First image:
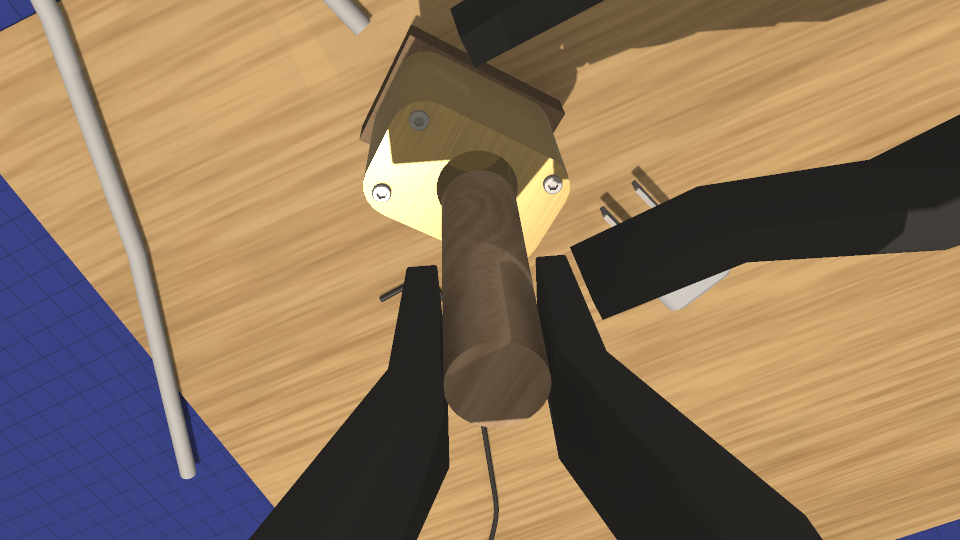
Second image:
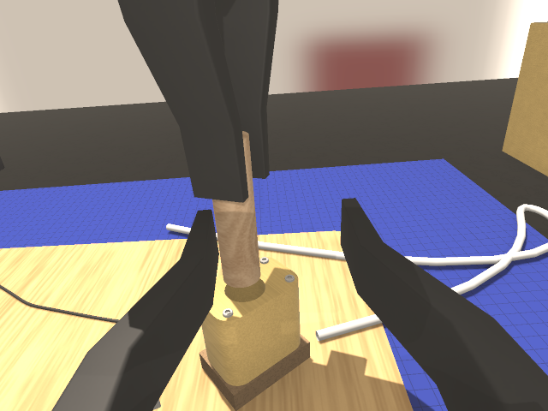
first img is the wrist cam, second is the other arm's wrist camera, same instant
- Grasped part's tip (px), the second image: (242, 275)
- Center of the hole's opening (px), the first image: (477, 188)
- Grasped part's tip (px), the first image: (479, 204)
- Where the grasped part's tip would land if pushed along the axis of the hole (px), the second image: (243, 287)
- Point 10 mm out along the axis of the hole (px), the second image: (243, 271)
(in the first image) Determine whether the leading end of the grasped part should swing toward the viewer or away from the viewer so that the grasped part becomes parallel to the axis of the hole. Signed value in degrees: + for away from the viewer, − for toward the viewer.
0
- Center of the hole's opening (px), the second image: (245, 288)
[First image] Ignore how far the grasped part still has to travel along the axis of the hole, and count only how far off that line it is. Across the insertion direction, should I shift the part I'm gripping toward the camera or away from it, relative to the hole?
I should shift it toward the camera.
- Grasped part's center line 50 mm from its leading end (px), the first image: (491, 323)
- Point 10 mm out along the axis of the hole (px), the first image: (479, 206)
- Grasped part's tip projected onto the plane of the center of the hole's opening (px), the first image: (477, 191)
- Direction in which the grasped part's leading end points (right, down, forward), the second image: [0.05, 0.89, 0.45]
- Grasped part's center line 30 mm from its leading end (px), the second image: (235, 220)
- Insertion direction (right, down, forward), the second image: [0.06, 0.89, 0.45]
